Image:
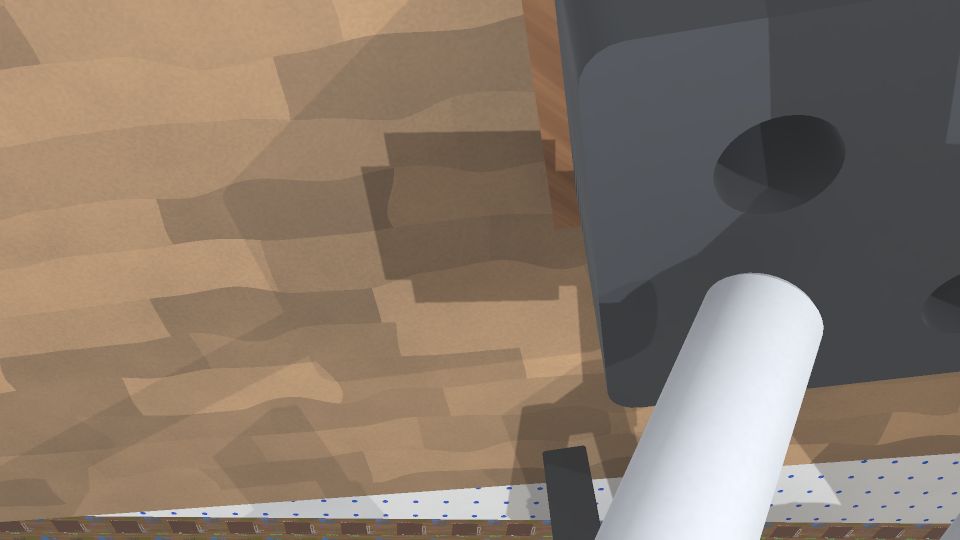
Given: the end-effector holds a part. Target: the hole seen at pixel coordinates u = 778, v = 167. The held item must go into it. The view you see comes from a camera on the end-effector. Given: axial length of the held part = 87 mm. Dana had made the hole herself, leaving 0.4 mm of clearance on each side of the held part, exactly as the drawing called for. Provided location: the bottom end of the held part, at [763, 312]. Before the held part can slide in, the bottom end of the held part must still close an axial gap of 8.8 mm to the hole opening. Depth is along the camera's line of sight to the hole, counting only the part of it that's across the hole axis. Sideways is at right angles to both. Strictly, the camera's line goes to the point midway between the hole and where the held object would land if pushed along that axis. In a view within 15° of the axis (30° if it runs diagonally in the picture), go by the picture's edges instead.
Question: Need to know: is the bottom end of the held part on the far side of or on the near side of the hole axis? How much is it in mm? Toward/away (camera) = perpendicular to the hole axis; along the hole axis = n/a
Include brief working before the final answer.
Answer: Tip at [763, 312], hole at [778, 167]
Gap along the axis ≈ 8.8 mm
Pushed straight in, it lands at [744, 255]
Its miss has a component of 71.1 px to the far side
Scale that way ≈ 6.02 px/mm
Offset = 71.1 / 6.02 = 11.8 mm
Final answer: 11.8 mm to the far side
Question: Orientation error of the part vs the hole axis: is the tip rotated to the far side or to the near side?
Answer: far side
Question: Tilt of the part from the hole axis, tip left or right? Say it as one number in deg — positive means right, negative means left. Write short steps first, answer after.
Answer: Tip at [763, 312]
20 mm back along its center line: [710, 451]
If it were straight, that would be at [818, 474]
The difference has a component of 92.4 px left
At about 10.77 px/mm, that's 92.4 / 10.77 = 8.6 mm
Its back end leans asin(8.6 / 20) = 25° that way, so its tip points right
Final answer: 25
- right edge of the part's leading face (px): [817, 310]
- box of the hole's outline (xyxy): [713, 115, 845, 214]
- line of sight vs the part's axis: 46°
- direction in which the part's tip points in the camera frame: [0.47, -0.64, 0.61]
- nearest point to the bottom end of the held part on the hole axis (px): [802, 225]
